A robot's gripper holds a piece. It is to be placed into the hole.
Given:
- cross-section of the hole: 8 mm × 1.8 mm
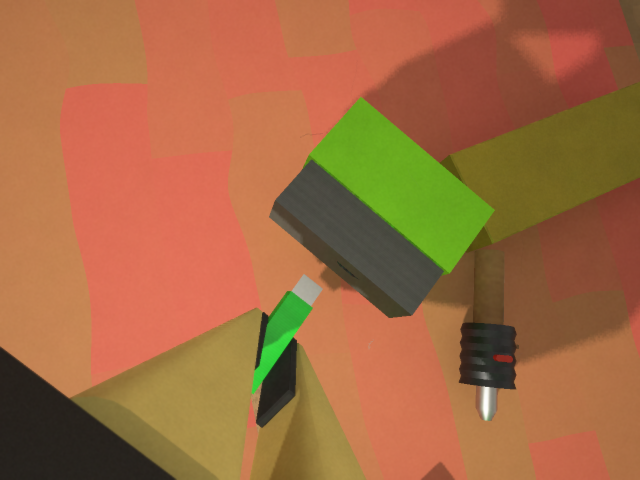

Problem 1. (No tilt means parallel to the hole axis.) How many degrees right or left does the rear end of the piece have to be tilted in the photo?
4° left.

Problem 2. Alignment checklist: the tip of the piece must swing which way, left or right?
right

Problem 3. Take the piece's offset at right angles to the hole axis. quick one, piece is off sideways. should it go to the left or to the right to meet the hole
to the right

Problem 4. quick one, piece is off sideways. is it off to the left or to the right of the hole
to the left

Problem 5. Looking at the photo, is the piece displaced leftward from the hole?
Yes

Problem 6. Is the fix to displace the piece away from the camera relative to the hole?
Yes

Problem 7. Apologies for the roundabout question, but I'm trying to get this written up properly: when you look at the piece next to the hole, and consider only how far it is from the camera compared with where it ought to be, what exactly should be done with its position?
Move it farther from the camera

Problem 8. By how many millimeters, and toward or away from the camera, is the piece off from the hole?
3.2 mm toward the camera.
